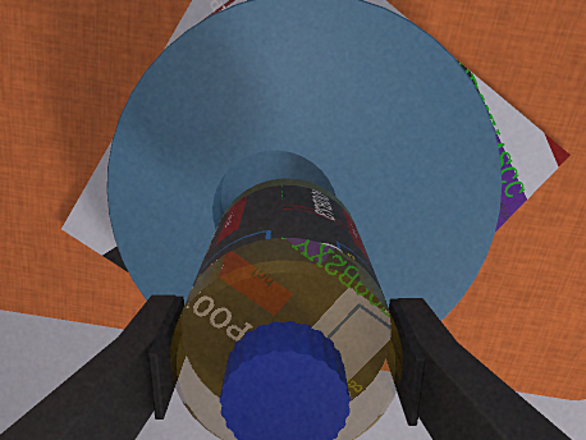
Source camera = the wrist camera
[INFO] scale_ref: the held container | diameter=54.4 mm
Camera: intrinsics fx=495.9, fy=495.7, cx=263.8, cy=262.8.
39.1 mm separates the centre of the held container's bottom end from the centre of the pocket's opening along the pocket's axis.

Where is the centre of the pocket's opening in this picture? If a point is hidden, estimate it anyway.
(274, 213)

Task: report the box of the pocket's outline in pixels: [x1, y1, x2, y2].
[212, 150, 338, 271]

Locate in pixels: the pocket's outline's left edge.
(212, 205)

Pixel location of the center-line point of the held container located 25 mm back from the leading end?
(285, 274)

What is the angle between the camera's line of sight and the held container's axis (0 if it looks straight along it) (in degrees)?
21

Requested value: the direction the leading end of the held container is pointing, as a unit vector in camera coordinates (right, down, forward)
[0.04, -0.38, 0.92]

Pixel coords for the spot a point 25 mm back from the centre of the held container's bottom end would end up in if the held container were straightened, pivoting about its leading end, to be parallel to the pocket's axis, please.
(283, 273)

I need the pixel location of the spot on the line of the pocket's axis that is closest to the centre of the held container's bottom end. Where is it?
(269, 243)

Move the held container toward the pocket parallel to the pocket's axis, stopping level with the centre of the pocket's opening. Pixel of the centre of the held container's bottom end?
(289, 217)

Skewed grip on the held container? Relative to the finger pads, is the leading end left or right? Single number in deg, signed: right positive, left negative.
0

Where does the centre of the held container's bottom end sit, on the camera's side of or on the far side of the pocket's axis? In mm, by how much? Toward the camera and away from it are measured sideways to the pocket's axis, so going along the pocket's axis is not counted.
0.8 mm to the far side

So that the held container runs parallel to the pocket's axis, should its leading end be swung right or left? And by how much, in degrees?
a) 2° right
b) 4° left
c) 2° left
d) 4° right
a

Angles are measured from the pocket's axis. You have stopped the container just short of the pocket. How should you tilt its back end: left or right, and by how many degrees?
Left, 2°
